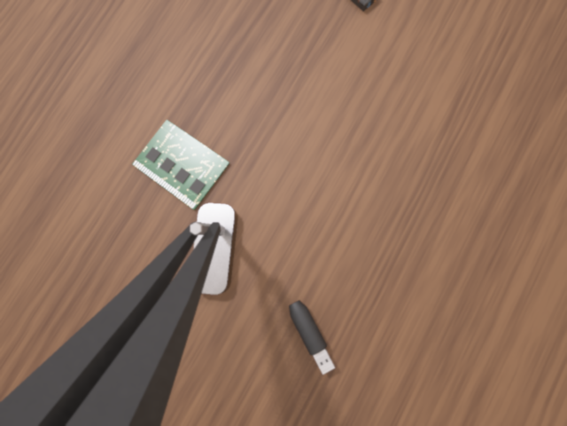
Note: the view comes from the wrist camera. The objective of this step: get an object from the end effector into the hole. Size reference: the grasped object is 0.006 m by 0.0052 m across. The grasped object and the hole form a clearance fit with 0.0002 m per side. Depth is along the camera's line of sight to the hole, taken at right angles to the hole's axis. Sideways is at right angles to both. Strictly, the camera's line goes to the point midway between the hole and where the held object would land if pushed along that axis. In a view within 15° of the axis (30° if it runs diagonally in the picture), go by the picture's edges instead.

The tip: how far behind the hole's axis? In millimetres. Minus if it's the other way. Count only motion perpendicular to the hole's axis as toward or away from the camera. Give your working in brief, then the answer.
Tip at (220,229), hole at (220,231)
Gap along the axis ≈ 2.6 mm
Pushed straight in, it lands at (222,229)
Its miss has a component of 0.7 px toward the viewer
Scale that way ≈ 1.47 px/mm
Offset = 0.7 / 1.47 = 0.5 mm
=> -0.5
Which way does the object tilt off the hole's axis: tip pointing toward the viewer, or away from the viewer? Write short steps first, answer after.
If it were straight, the object would be seen about 18° from end-on
It's seen about 10° from end-on
Its back end leans 18 - 10 = 8° toward the viewer, so its tip points away from the viewer
=> Away
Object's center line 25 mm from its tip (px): (213,229)
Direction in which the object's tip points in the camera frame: [-0.02, 0.07, 1.00]
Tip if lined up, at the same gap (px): (219,230)
